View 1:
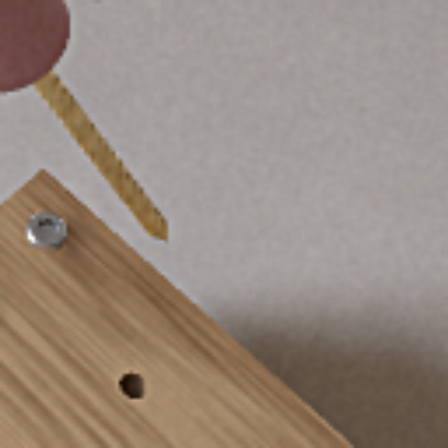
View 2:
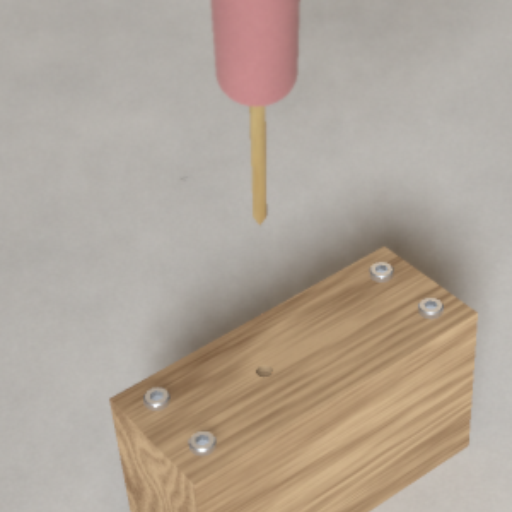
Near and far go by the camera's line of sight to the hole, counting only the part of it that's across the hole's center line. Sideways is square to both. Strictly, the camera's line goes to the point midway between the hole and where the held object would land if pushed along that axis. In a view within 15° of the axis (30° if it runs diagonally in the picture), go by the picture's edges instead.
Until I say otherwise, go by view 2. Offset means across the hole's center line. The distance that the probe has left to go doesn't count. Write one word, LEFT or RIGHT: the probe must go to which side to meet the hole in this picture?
LEFT
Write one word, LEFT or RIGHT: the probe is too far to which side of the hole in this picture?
RIGHT
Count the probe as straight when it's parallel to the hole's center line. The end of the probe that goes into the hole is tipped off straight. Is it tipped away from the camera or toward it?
away
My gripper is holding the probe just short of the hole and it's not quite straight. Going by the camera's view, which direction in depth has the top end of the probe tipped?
Toward the camera
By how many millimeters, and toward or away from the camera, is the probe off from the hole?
1.7 mm toward the camera.
